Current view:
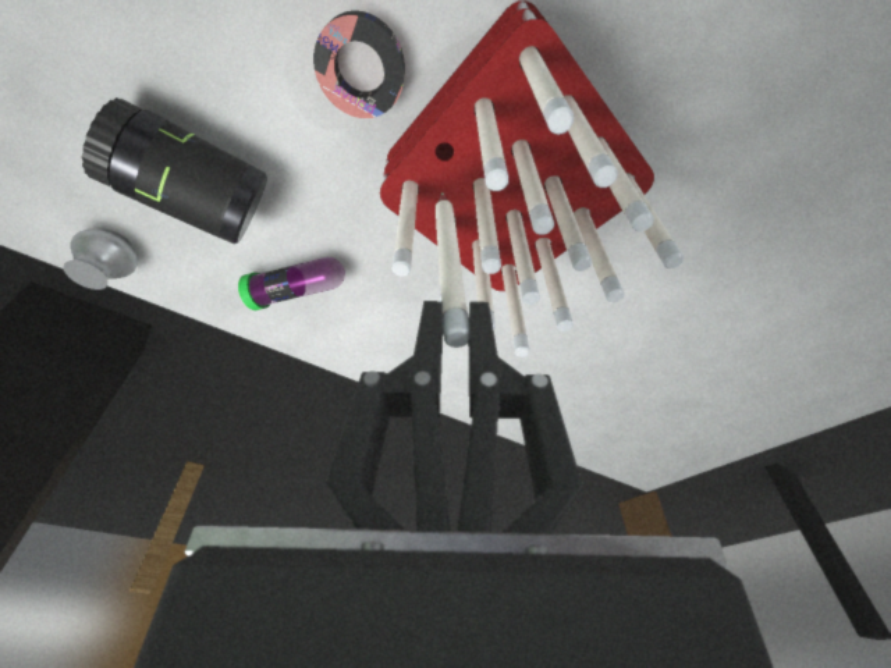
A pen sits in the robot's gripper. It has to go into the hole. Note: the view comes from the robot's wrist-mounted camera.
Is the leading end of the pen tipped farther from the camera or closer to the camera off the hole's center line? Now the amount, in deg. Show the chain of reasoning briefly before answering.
If it were straight, the pen would be seen about 29° from end-on
It's seen about 22° from end-on
Its back end leans 29 - 22 = 7° closer to the camera, so its leading end points farther from the camera
So: 7° farther
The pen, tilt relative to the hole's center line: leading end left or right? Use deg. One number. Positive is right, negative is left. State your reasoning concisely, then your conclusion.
Leading end at (442, 193)
50 mm back along its center line: (446, 235)
If it were straight, that would be at (442, 246)
The difference has a component of 4.5 px right
At about 2.1 px/mm, that's 4.5 / 2.1 = 2.1 mm
Its back end leans asin(2.1 / 50) = 2° that way, so its leading end points left
So: -2
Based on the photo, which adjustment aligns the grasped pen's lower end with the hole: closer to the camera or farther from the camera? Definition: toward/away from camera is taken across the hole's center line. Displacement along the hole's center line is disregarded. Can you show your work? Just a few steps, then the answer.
Leading end at (442, 193), hole at (444, 152)
Gap along the axis ≈ 20.8 mm
Pushed straight in, it lands at (442, 175)
Its miss has a component of 23.6 px farther from the camera
Scale that way ≈ 1.68 px/mm
Offset = 23.6 / 1.68 = 14.0 mm
So: closer
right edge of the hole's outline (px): (454, 152)
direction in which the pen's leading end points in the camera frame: [-0.05, -0.66, 0.75]
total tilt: 7°
